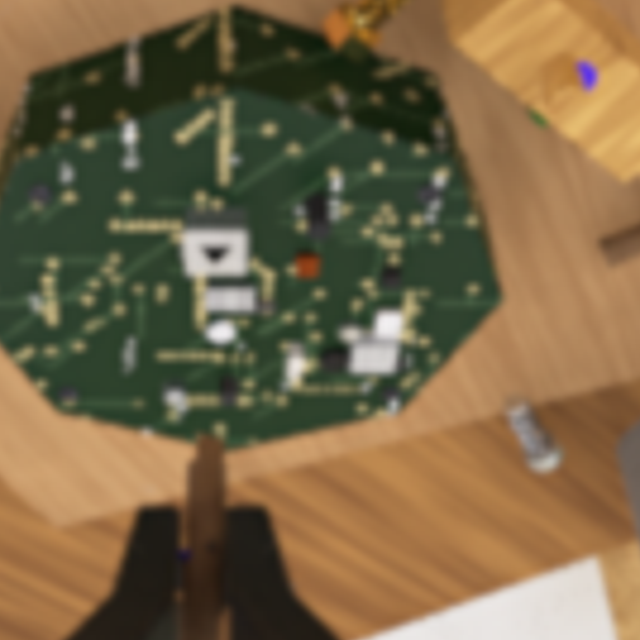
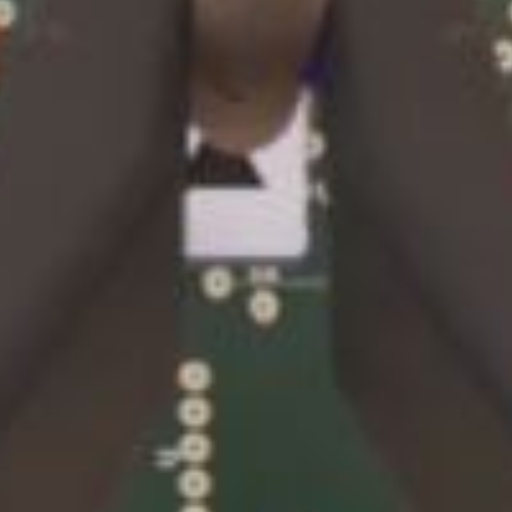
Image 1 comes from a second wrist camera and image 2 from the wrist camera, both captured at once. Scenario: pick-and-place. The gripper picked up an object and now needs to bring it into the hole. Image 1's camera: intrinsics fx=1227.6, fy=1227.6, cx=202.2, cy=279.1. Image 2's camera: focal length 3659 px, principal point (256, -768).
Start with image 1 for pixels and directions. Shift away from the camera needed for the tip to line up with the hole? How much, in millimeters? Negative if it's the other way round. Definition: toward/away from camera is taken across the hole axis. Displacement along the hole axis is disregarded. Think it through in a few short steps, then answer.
Tip at (208, 439), hole at (215, 253)
Gap along the axis ≈ 43.3 mm
Pushed straight in, it lands at (207, 236)
Its miss has a component of 17.2 px towards the camera
Scale that way ≈ 3.82 px/mm
Offset = 17.2 / 3.82 = 4.5 mm
Answer: 4.5

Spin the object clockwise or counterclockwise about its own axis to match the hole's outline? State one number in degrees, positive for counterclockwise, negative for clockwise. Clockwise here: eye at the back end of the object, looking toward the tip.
20

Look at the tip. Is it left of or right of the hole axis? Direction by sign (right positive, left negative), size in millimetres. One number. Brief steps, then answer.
Tip at (208, 439), hole at (215, 253)
Gap along the axis ≈ 43.3 mm
Pushed straight in, it lands at (207, 236)
Its miss has a component of 7.9 px left
Scale that way ≈ 5.58 px/mm
Offset = 7.9 / 5.58 = 1.4 mm
Answer: -1.4
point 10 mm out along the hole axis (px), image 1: (215, 295)
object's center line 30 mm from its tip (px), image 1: (201, 621)
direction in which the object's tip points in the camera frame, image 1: [0.04, -0.75, 0.66]
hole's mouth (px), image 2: (220, 160)
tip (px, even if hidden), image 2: (240, 109)
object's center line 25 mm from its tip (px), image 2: (256, 11)
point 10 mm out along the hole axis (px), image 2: (218, 133)
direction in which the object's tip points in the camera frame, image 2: [-0.04, 0.40, 0.91]
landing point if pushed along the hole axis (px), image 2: (242, 232)
